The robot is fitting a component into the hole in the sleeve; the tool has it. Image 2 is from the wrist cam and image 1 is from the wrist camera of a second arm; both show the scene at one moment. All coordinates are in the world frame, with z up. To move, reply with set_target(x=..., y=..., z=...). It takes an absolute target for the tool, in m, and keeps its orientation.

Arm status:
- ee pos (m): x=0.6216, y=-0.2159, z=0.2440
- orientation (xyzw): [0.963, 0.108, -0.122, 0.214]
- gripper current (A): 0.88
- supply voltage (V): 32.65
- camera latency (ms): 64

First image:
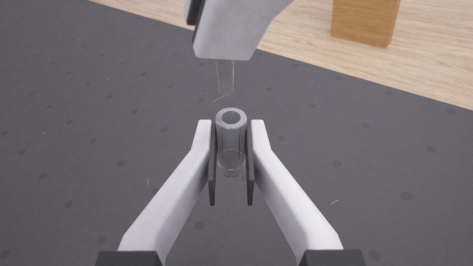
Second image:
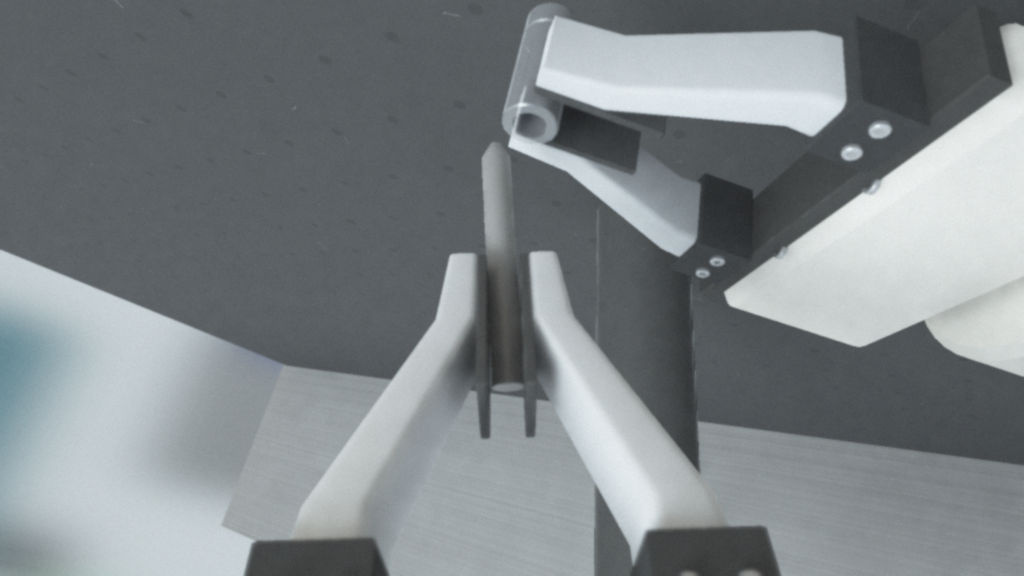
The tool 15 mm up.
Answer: set_target(x=0.6216, y=-0.2159, z=0.2590)
